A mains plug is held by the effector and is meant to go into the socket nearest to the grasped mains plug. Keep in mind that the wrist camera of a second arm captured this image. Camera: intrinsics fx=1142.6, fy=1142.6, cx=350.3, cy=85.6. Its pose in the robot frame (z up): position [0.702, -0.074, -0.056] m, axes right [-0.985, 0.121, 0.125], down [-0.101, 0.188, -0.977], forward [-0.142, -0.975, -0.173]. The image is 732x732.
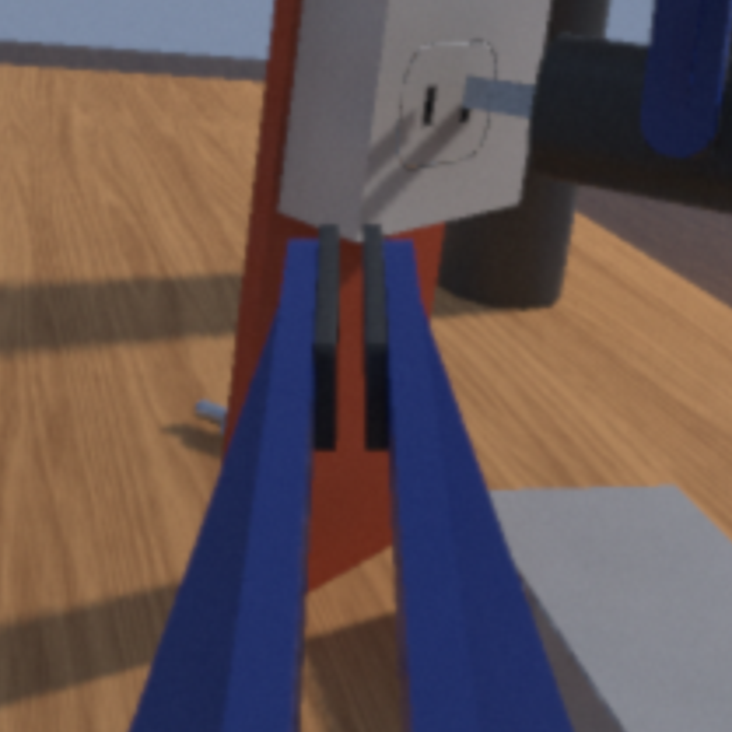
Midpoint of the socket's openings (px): (448, 104)
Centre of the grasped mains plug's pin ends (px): (477, 92)
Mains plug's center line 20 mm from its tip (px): (572, 108)
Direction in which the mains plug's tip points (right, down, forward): [-0.86, -0.15, 0.49]
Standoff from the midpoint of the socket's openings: 0.0022 m
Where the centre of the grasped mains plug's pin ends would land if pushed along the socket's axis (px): (468, 90)
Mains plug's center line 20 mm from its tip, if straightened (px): (564, 114)
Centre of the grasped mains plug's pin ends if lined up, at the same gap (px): (457, 106)

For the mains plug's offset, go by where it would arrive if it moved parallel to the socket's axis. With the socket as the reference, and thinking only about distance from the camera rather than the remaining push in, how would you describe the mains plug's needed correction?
Closer to the camera

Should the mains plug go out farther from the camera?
No

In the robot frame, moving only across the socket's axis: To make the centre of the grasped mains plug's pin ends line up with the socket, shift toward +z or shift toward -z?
-z

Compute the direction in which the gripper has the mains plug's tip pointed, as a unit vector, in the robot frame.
[0.79, -0.61, -0.05]

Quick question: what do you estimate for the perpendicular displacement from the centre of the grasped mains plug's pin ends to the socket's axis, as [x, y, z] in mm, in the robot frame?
[4.7, 4.2, -2.5]

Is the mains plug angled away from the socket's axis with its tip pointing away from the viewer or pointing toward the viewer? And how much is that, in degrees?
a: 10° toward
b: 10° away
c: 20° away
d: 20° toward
a

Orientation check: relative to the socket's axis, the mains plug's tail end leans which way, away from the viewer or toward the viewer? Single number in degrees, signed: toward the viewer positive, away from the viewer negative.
-10

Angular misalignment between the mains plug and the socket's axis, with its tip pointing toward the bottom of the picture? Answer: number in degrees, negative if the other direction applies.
+5

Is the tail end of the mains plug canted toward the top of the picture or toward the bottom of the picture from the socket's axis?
Up
